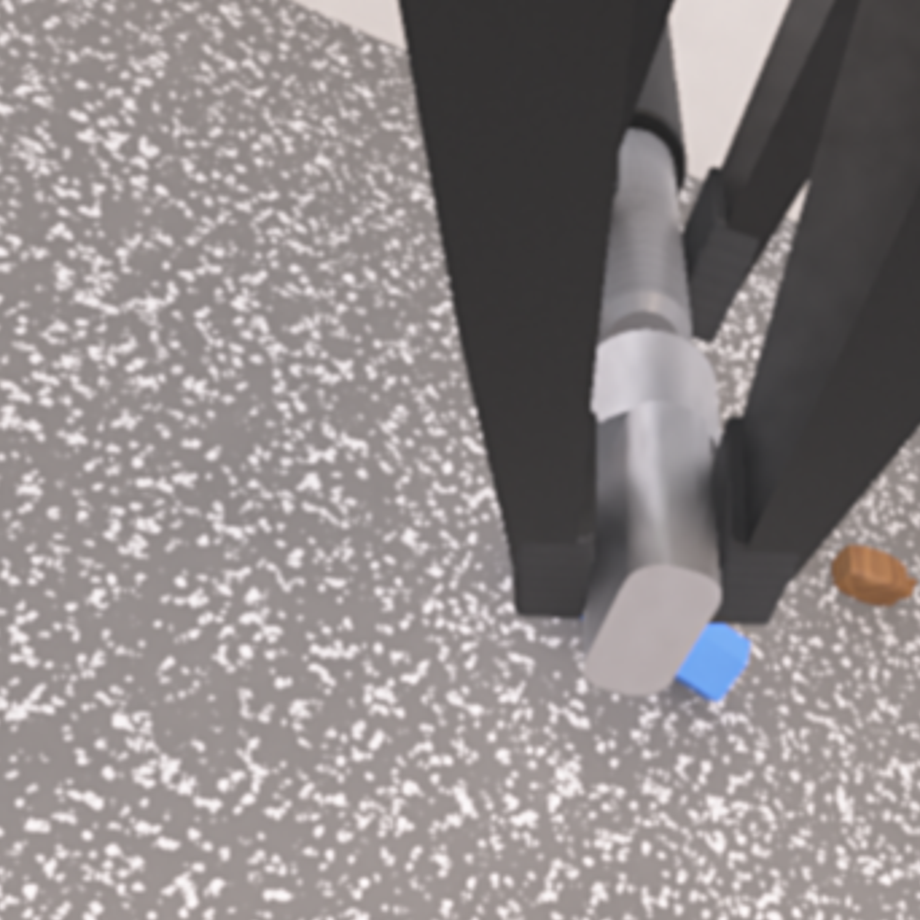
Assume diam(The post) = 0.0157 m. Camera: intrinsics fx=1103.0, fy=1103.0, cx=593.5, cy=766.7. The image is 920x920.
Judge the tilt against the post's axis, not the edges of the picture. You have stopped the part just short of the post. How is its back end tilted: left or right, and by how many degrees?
Left, 2°
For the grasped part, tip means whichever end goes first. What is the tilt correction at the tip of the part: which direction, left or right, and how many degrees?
Left, 2°
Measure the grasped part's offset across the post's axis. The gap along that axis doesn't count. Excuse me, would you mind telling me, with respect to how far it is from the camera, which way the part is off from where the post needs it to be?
Too near the camera
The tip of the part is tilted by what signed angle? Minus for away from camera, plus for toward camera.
+2°
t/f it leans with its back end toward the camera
false
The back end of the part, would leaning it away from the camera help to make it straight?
No
